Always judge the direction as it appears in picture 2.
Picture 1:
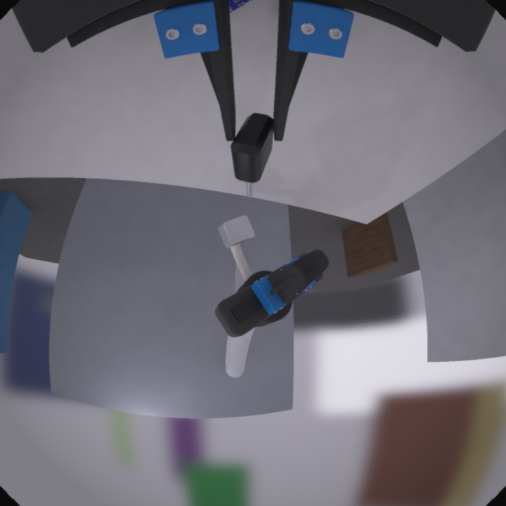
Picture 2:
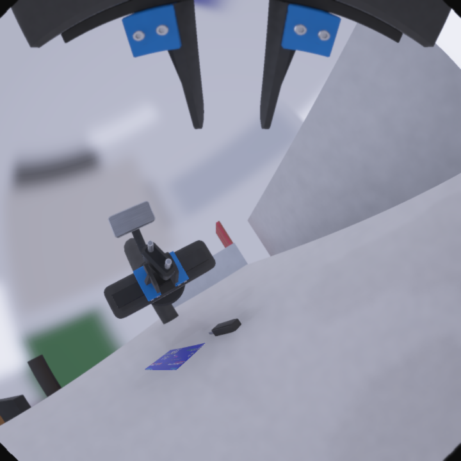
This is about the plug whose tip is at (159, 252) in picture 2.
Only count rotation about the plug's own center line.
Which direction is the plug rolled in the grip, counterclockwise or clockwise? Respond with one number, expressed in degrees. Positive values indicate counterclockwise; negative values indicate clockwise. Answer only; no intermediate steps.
17
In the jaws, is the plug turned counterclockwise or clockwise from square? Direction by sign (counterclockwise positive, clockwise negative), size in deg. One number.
17
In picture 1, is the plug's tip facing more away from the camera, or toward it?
Away
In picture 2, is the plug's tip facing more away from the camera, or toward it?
Toward
